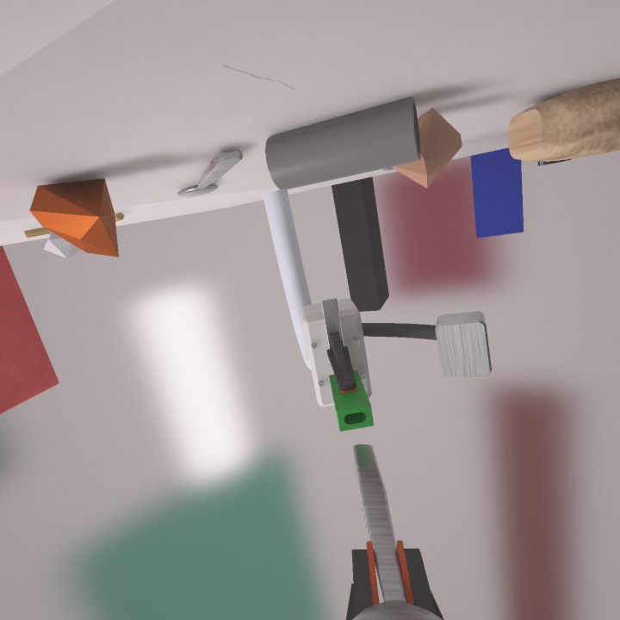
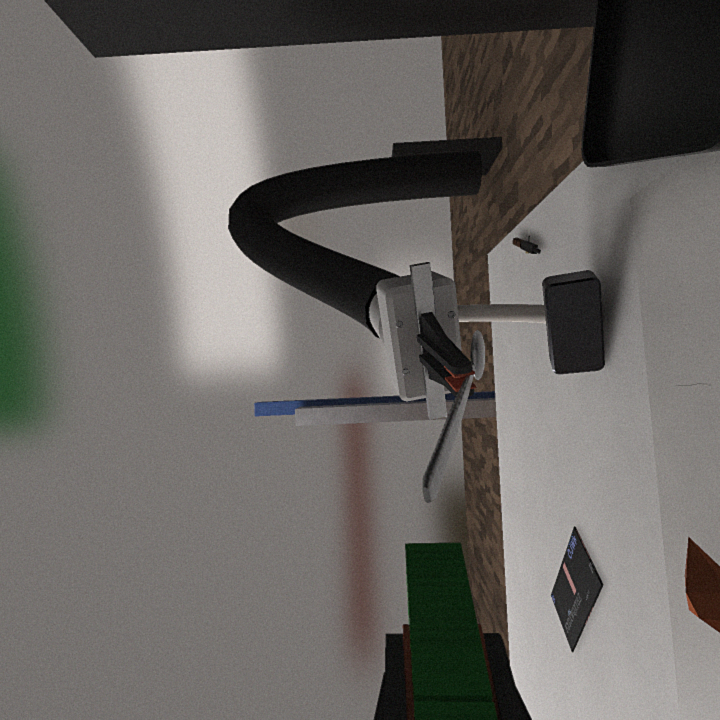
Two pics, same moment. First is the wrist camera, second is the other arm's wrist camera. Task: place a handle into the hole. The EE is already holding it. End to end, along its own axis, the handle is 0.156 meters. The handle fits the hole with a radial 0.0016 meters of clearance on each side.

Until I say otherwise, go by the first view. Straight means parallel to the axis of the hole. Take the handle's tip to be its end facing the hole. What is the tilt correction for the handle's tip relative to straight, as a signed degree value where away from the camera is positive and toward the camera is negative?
-18°
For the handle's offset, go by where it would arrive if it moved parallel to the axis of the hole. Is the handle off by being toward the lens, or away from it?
Toward the lens, 1.1 mm.
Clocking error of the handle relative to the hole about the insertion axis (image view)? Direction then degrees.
CW 9 deg
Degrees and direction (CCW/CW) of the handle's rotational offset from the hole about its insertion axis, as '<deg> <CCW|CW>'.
9 CW
